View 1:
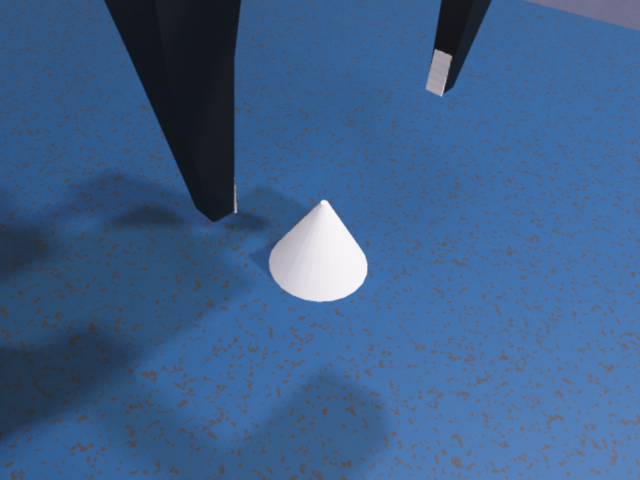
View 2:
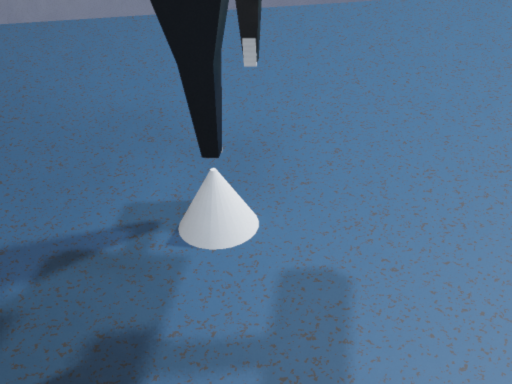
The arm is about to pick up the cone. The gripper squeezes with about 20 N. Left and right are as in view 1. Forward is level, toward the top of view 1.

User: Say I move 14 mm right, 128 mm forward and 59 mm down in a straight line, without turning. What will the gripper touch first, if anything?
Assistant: Nothing
